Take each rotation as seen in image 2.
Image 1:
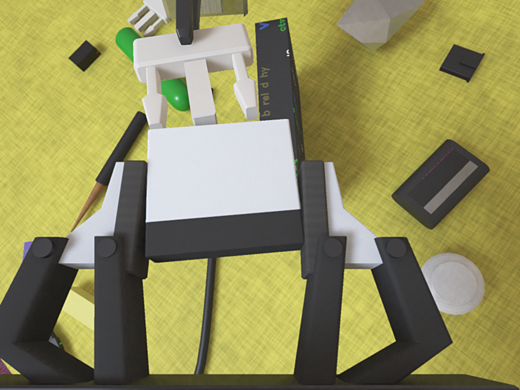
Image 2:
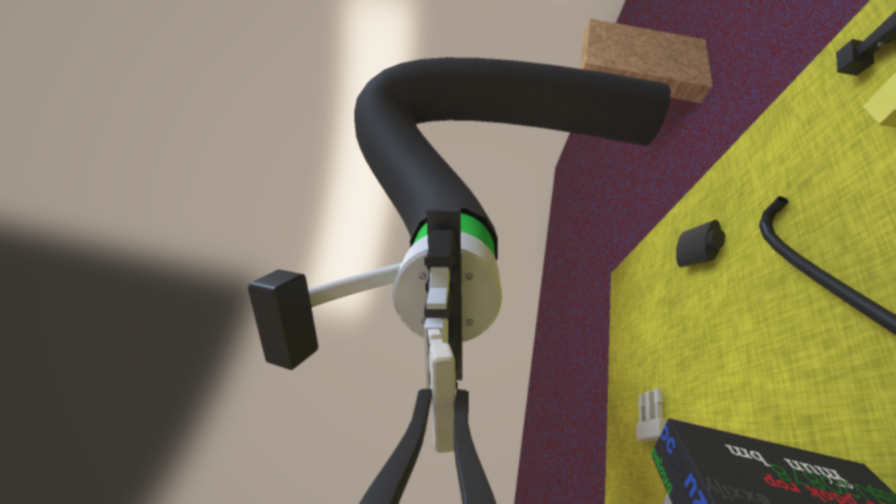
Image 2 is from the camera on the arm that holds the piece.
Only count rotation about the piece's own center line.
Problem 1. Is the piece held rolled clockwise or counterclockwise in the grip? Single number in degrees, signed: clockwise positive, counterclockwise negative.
-1
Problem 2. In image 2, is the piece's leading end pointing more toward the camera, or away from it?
Away
